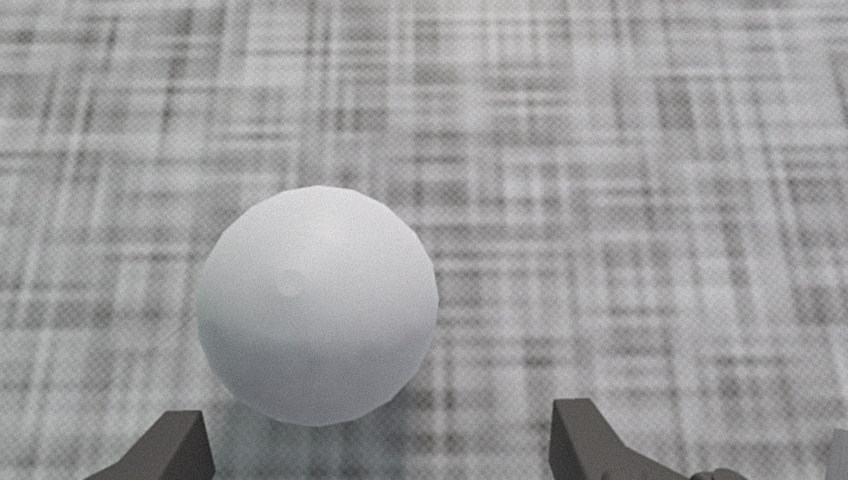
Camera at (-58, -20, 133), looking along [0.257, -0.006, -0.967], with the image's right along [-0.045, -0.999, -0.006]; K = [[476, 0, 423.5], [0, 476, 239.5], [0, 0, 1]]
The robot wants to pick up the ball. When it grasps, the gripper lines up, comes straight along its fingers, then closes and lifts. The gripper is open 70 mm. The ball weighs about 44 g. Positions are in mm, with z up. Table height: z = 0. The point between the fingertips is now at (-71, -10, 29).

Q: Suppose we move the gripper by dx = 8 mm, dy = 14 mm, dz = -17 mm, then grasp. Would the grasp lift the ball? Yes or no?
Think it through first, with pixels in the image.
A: Open fingertips: (184, 398) and (472, 389)
Their height above the table: 12 mm
Way in: clear.
The fingers overlap it by 19 mm from their tips.
They only catch its edge, so the first finger pushes it aside.
Answer: No

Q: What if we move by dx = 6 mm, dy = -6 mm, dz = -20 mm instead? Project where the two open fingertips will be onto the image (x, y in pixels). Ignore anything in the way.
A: (270, 403) and (552, 394)

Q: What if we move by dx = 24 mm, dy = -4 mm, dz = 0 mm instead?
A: (234, 322) and (555, 312)

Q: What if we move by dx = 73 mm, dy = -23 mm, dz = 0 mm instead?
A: (325, 117) and (611, 109)
